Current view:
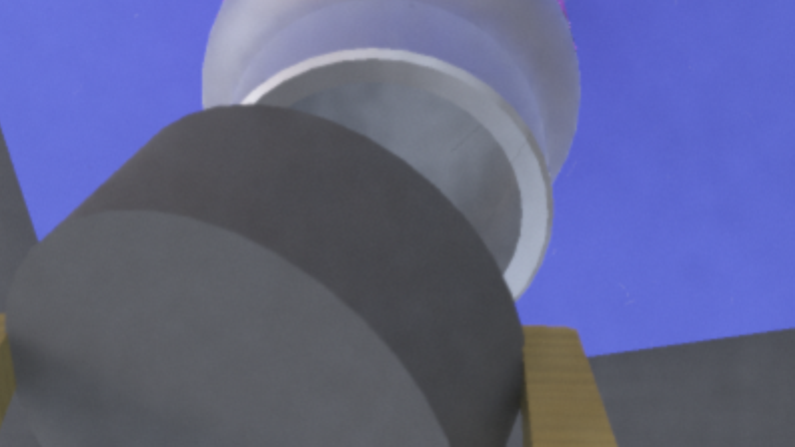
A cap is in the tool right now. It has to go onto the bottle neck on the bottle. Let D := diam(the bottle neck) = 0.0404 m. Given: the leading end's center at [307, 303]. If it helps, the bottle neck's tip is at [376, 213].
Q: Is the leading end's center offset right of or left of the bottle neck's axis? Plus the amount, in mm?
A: Left, 5.9 mm

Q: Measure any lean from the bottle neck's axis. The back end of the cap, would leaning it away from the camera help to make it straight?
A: No

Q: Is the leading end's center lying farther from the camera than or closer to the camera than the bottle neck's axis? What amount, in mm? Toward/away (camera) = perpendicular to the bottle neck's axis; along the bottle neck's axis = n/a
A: Farther, 1.4 mm

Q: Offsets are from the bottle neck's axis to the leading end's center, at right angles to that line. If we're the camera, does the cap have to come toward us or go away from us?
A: toward us
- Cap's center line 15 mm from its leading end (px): [230, 416]
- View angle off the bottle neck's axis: 33°

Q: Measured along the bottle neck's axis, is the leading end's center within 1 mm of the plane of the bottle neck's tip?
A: No
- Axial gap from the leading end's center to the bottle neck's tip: 15.4 mm
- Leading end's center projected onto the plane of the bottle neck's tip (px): [324, 216]
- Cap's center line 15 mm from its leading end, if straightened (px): [286, 414]
